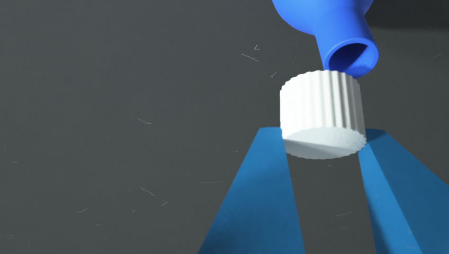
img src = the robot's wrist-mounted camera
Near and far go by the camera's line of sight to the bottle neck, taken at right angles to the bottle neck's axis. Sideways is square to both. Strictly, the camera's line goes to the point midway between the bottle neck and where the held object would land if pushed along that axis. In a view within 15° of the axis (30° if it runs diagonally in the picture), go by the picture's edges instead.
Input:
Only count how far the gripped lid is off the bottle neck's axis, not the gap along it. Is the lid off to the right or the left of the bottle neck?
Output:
It's off to the left.
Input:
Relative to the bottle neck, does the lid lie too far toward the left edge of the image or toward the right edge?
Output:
It lies too far toward the left edge.
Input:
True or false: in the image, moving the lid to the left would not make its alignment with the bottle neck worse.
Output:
False
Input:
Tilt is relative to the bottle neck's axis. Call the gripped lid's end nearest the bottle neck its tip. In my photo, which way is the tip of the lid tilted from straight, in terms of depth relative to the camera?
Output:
Toward the camera
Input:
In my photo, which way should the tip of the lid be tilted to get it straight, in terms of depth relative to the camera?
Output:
Away from the camera
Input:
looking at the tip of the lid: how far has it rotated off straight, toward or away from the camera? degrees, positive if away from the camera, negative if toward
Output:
-13°
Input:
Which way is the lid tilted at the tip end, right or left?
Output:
Right
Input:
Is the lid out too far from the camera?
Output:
Yes
